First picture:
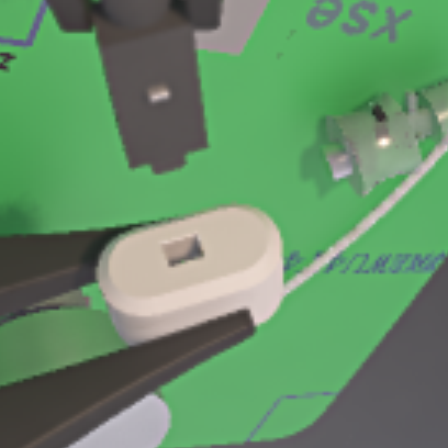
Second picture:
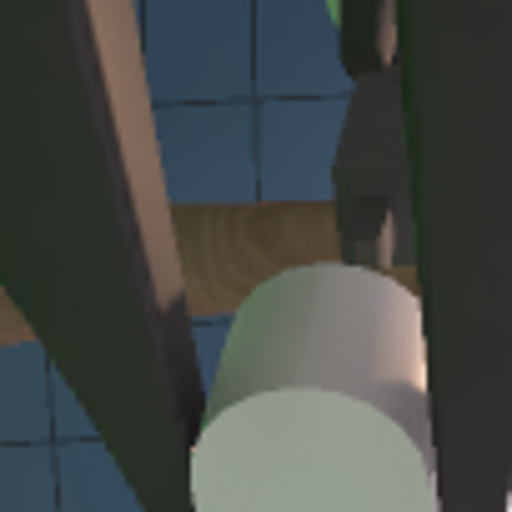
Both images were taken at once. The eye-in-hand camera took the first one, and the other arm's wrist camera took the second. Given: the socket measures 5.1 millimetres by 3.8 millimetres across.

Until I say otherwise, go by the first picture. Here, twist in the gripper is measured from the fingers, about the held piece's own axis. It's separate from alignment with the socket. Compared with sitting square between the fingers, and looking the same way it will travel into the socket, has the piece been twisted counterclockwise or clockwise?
counterclockwise
